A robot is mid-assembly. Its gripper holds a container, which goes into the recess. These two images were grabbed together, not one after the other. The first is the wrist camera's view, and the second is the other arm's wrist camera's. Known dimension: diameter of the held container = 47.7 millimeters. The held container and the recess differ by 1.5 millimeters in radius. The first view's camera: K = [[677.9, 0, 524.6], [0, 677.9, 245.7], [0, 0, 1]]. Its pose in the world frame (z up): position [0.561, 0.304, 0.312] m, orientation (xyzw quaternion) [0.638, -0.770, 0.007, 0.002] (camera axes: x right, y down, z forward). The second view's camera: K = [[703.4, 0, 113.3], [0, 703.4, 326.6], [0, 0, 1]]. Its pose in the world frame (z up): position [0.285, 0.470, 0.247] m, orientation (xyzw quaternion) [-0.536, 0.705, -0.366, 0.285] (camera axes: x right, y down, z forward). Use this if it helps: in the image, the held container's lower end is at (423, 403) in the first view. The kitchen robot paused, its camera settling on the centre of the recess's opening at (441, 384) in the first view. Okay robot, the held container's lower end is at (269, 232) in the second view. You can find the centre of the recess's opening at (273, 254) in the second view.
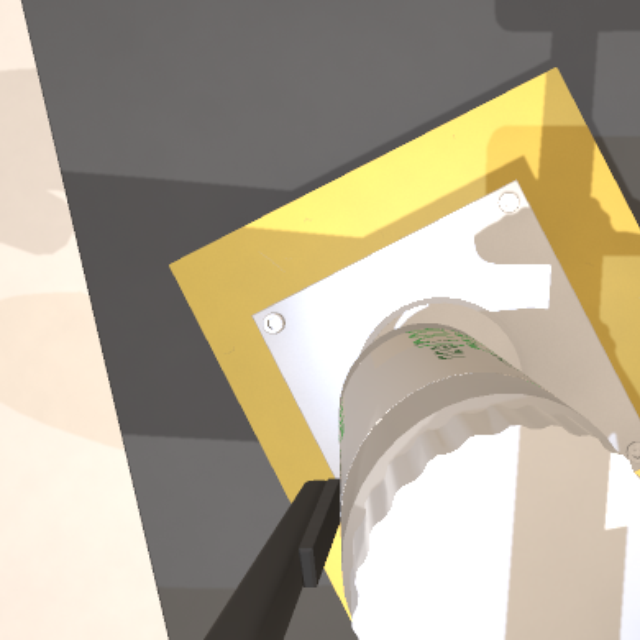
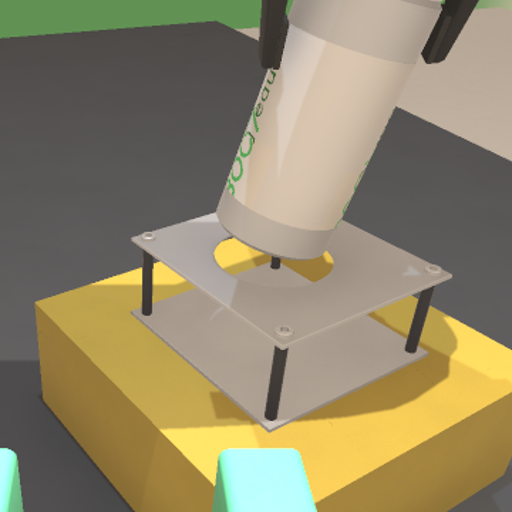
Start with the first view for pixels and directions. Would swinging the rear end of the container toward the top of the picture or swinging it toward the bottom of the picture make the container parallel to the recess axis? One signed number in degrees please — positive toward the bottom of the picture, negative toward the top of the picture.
-1.0
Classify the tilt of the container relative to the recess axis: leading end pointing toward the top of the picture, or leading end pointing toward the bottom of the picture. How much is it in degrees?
up, 1.0°
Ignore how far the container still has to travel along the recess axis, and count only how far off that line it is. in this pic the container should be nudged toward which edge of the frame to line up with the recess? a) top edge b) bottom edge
a
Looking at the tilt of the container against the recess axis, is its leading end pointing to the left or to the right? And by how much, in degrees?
left, 14.8°
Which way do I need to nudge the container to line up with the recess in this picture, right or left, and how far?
Right, 4.0 mm
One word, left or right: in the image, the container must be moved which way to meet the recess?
right
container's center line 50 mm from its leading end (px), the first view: (451, 455)
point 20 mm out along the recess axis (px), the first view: (433, 398)
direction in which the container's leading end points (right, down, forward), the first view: [-0.27, -0.01, 0.96]
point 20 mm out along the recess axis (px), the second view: (279, 211)
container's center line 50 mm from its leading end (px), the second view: (318, 116)
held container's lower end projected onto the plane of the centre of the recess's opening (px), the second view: (266, 258)
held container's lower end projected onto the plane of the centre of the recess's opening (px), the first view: (428, 394)
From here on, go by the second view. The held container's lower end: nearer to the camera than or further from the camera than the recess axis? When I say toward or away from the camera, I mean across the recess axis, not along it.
nearer
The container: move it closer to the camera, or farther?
Farther
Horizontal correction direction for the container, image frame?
right
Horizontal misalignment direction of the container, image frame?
left
